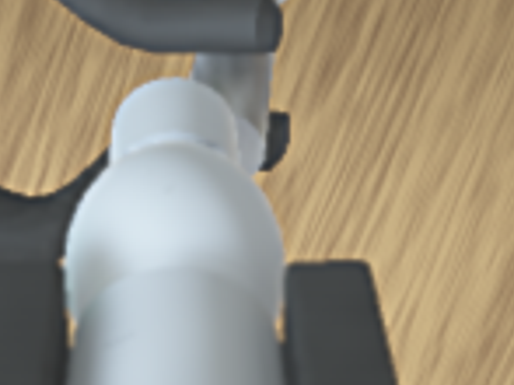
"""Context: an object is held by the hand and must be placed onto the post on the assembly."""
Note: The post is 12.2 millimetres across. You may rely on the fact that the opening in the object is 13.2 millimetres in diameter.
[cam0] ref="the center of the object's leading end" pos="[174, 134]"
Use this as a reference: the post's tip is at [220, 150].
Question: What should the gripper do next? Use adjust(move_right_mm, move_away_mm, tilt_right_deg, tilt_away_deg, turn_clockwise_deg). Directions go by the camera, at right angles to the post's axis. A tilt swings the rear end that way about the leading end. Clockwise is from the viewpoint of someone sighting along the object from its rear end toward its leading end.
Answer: adjust(6.5, 2.5, -6, 4, 0)
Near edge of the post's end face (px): [227, 112]
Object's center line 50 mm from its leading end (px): [175, 356]
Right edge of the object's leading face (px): [235, 142]
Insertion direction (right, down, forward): [0.12, -0.60, 0.79]
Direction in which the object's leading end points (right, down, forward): [0.01, -0.56, 0.83]
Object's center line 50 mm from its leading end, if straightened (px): [122, 374]
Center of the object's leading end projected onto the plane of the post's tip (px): [175, 126]
